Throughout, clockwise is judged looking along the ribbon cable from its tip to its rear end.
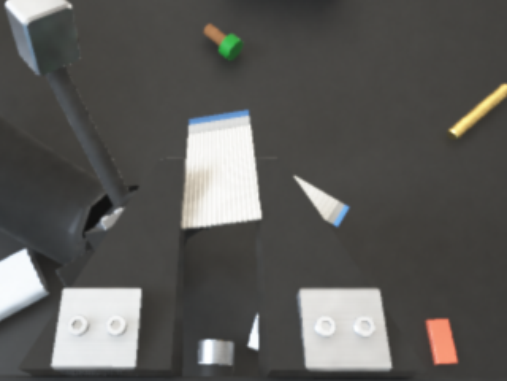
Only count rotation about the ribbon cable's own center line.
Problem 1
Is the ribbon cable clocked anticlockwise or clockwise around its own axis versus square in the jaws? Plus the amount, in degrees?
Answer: 9° clockwise

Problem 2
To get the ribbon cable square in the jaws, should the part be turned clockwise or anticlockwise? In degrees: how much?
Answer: 9° anticlockwise
